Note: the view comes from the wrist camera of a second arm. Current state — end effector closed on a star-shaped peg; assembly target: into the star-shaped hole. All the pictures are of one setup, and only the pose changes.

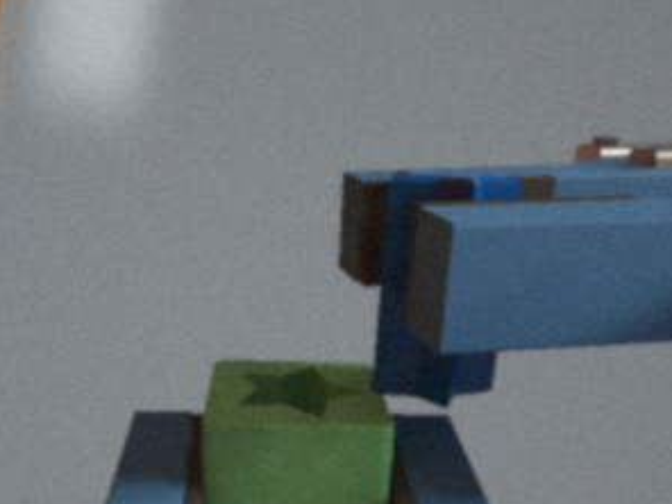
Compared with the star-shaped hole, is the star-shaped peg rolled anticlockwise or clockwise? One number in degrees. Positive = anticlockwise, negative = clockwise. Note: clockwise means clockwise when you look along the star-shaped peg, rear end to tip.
-11
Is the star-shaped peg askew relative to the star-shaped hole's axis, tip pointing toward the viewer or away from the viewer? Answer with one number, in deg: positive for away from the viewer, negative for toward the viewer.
-2
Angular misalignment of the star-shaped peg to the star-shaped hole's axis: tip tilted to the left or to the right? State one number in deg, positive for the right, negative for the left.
0
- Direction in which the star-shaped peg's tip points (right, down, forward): [-0.03, 0.95, 0.31]

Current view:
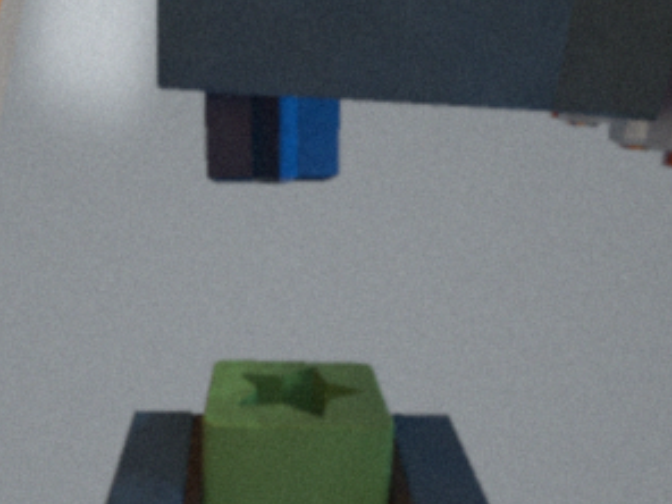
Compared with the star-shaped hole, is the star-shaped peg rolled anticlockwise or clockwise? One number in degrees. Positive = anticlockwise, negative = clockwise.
-11
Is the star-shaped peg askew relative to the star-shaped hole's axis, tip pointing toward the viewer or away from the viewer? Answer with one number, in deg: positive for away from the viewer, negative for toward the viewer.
-3
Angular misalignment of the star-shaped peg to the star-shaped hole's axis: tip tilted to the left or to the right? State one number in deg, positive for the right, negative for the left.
2
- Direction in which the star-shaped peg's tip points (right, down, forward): [0.01, 0.95, 0.30]

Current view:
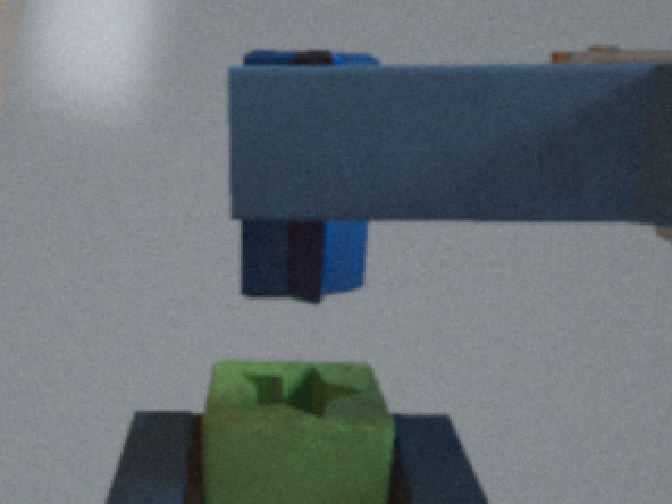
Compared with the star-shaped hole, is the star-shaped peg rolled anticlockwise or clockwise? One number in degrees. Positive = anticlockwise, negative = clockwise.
0
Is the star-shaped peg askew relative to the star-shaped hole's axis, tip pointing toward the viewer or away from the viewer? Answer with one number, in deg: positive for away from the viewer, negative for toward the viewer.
0
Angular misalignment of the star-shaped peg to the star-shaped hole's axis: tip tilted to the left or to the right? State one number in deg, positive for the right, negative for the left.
0
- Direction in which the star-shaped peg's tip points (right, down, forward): [-0.02, 0.94, 0.35]

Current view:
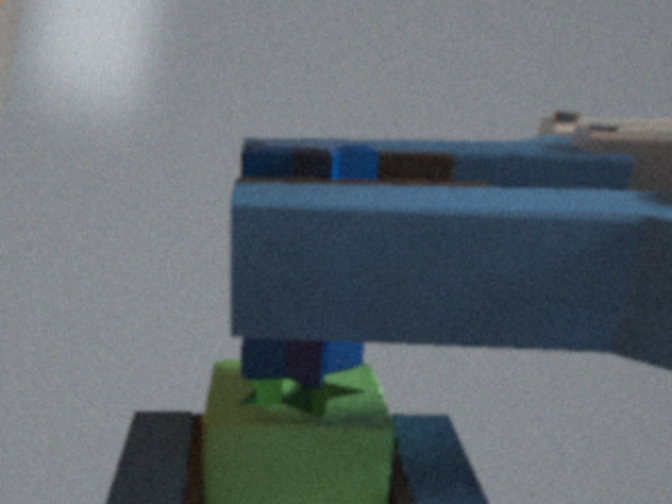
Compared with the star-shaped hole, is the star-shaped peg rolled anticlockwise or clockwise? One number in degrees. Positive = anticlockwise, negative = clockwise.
0
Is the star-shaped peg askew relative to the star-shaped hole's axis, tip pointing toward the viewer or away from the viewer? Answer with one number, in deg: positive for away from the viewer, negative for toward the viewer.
0
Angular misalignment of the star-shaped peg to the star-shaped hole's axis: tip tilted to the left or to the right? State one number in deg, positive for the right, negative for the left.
0
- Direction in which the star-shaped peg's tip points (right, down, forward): [-0.01, 0.94, 0.35]

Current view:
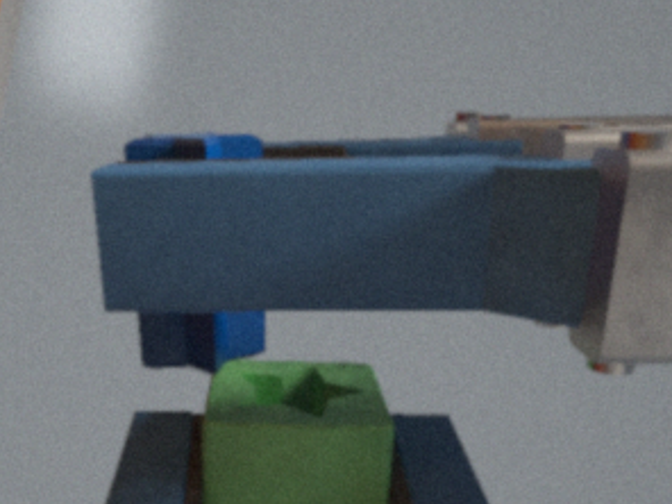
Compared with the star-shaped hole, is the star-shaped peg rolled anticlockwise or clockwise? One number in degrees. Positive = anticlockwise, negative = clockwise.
0
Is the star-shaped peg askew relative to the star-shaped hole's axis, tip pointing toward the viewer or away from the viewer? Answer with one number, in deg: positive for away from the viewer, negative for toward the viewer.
0
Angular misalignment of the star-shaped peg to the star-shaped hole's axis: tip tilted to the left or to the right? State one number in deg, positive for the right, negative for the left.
2
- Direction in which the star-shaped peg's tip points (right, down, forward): [0.02, 0.94, 0.35]

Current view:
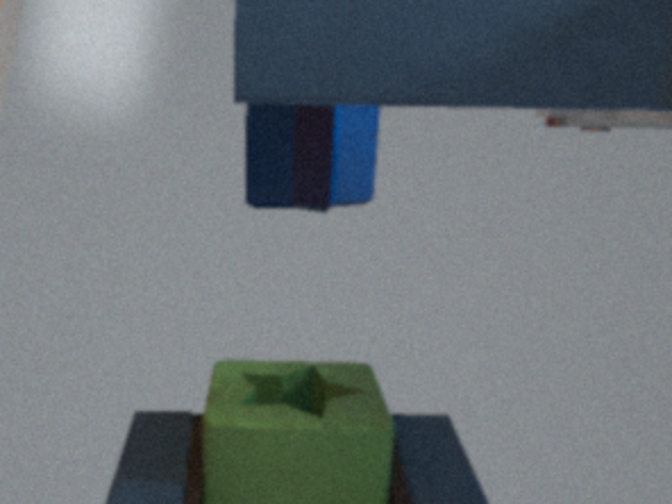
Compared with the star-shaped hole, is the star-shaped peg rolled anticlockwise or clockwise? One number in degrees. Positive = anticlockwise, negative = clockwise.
0
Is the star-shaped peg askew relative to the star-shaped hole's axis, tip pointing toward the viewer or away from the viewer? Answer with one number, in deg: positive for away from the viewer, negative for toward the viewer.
0
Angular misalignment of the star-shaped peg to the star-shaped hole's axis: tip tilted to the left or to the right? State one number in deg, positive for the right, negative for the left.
0
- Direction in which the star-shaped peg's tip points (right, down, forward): [-0.02, 0.94, 0.35]

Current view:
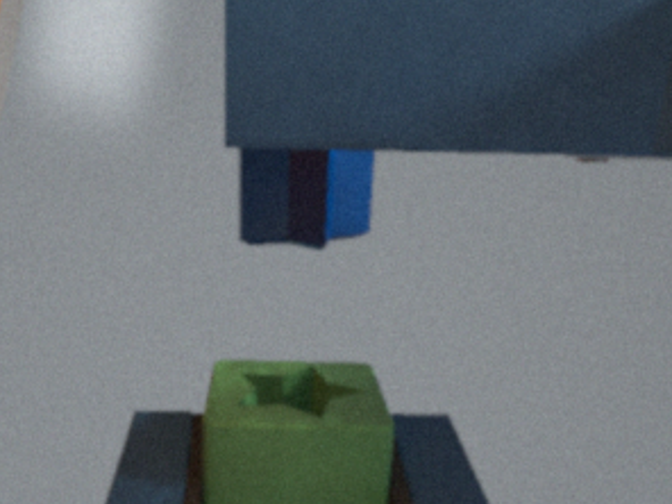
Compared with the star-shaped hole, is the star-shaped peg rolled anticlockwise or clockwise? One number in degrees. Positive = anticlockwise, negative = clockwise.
0
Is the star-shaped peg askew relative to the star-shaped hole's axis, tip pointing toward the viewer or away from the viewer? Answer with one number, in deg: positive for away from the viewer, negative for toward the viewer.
2
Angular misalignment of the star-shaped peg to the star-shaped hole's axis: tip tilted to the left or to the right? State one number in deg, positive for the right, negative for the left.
1
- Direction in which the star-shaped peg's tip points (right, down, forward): [0.00, 0.93, 0.38]

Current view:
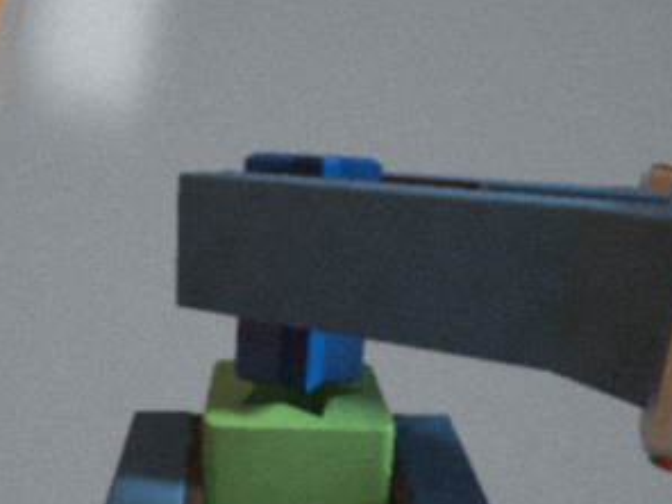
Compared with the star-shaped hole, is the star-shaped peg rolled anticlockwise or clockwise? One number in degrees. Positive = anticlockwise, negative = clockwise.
-12
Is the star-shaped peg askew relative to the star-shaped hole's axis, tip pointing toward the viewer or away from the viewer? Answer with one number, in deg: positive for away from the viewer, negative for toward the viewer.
-3
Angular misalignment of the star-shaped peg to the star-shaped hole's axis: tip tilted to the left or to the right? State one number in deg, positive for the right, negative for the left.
-2
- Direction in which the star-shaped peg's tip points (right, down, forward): [-0.05, 0.95, 0.30]
